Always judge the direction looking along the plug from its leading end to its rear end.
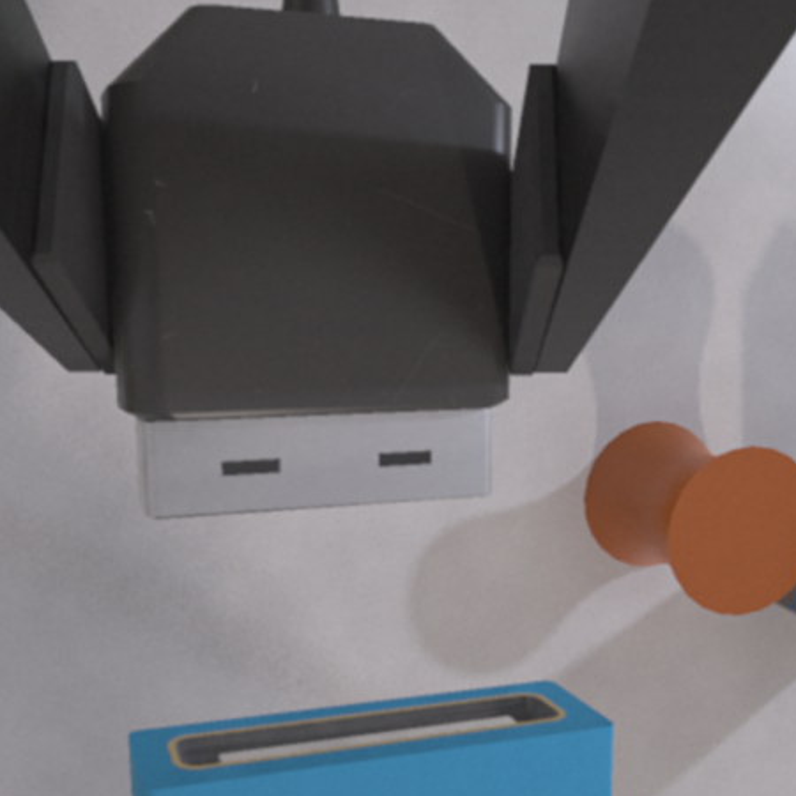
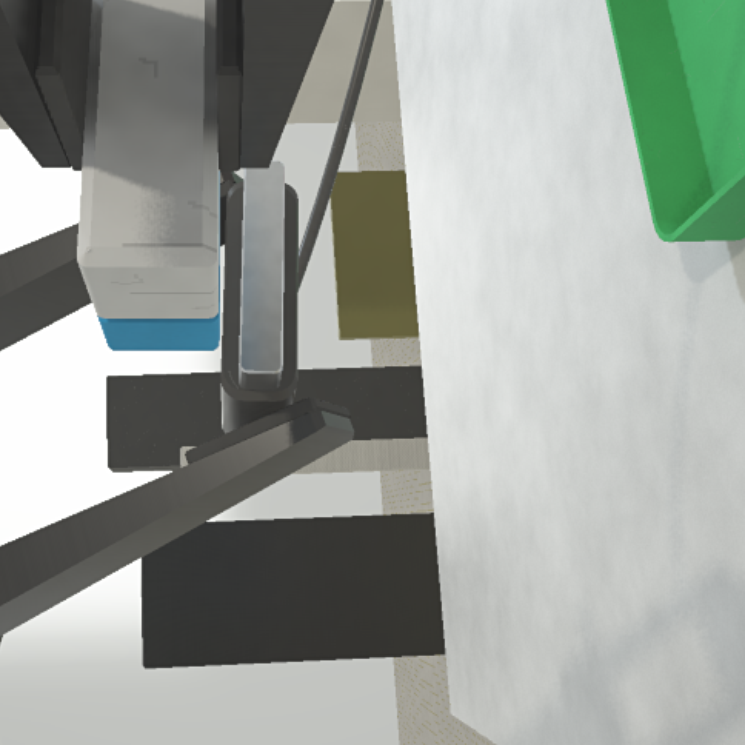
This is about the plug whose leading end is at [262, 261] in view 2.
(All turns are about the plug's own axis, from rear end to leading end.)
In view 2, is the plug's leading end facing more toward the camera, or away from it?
toward
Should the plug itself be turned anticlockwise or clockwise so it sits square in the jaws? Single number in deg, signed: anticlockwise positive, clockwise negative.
20
